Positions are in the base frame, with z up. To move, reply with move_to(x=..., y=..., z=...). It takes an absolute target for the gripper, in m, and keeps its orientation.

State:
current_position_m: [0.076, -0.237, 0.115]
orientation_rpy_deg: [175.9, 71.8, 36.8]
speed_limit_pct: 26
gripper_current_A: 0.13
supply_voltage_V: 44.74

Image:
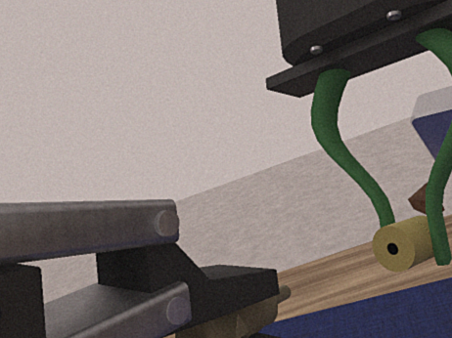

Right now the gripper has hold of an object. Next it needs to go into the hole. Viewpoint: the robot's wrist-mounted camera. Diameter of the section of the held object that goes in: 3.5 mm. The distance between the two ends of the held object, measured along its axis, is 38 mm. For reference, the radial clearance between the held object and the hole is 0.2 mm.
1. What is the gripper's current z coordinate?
0.115 m
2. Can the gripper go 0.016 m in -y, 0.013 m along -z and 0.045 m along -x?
move_to(x=0.031, y=-0.253, z=0.102)
